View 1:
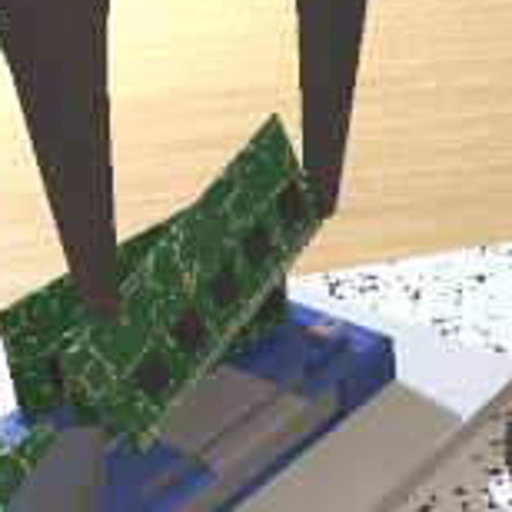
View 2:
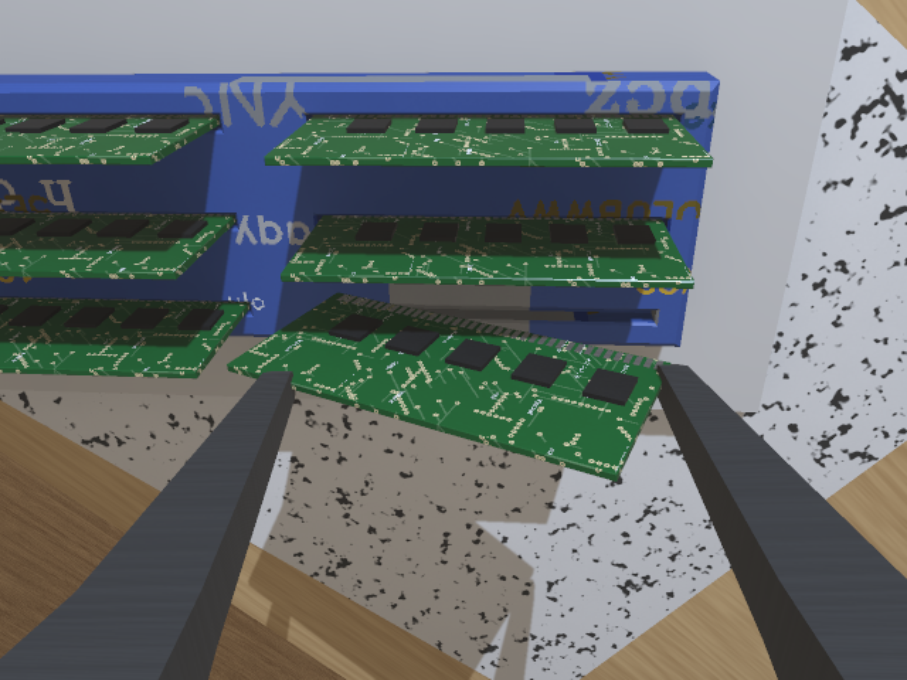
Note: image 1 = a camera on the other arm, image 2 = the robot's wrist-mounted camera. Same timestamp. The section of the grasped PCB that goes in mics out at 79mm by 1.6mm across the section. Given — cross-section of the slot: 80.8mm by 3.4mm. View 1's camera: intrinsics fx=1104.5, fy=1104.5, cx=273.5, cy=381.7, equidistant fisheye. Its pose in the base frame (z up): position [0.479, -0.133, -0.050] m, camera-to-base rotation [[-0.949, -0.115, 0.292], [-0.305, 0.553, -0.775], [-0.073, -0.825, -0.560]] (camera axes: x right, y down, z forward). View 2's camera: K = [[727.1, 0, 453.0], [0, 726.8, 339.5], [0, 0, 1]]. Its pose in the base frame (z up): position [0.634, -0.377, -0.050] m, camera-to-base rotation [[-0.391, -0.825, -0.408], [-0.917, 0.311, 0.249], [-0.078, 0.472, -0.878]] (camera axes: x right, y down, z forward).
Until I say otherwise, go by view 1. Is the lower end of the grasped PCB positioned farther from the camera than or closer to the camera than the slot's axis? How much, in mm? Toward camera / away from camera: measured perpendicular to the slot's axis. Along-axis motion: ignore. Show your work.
View 1: leading end at [233, 335], slot at [257, 406]
View 2: leading end at [487, 326], slot at [488, 314]
Let g be the gap along the axis, d the offset away from view 1's camera, and s the offset to the right in view 1
s ≈ -4.0 mm
In view 1 it looks 18.0 mm out along the axis: 0.82 g + 0.58 d + 0.01 s = 18.0
In view 2 it looks 2.7 mm out along the axis: 0.44 g - 0.67 d + 0.6 s = 2.7
Solving: g = 18.7 mm, d = 4.7 mm
Answer: Farther, 4.7 mm
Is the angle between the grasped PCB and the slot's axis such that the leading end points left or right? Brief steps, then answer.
Leading end at [233, 335]
30 mm back along its center line: [188, 253]
If it were straight, that would be at [221, 225]
The difference has a component of 35.2 px left
At about 4.37 px/mm, that's 35.2 / 4.37 = 8.1 mm
Its tail end leans asin(8.1 / 30) = 16° that way, so its leading end points right
Answer: Right
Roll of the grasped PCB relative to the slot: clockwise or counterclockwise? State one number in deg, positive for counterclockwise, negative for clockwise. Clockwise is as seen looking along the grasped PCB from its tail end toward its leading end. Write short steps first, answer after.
Across its leading end, its midline runs from [140, 453] to [317, 228]
Matched to the slot, that would run from [140, 453] to [317, 228]
So it's rolled about 0°
Answer: 0
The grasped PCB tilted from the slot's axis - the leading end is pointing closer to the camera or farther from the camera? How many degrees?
Farther, 16°
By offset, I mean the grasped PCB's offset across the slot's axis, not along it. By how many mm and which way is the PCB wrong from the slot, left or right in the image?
4.0 mm left
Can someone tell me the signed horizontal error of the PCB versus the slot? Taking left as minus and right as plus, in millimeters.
-4.0 mm
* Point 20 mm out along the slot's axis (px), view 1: [250, 339]
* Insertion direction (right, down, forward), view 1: [0.07, 0.83, 0.56]
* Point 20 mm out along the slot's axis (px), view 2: [484, 354]
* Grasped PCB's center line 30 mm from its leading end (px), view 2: [420, 393]
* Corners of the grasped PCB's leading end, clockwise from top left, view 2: [344, 293], [662, 360], [661, 367], [344, 299]
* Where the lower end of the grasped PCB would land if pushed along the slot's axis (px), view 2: [490, 291]
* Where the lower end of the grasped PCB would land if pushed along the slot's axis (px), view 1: [240, 397]
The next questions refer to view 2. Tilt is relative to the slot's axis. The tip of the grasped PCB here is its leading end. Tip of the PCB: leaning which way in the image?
Right
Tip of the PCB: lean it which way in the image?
Left
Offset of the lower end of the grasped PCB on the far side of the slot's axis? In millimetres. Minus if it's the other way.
-6.2
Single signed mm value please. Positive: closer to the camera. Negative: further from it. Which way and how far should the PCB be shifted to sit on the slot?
-6.2
